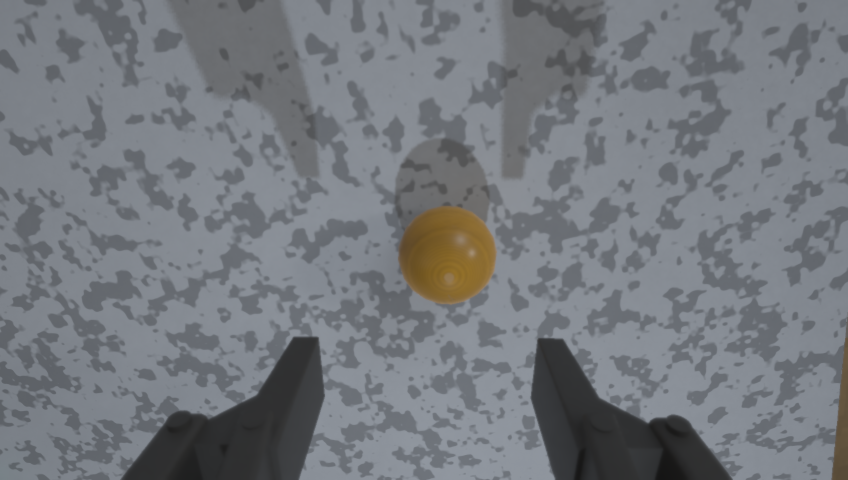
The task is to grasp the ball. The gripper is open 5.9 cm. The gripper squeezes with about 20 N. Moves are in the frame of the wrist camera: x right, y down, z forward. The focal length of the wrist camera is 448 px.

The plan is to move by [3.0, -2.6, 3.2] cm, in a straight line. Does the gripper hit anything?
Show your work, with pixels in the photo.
Path of the gripper's tip: [427, 368] to [512, 269]
Height above the table: 5.8 cm to 1.9 cm
After 4.0 cm, a finger hits the ball at [408, 271].
Answer: Yes
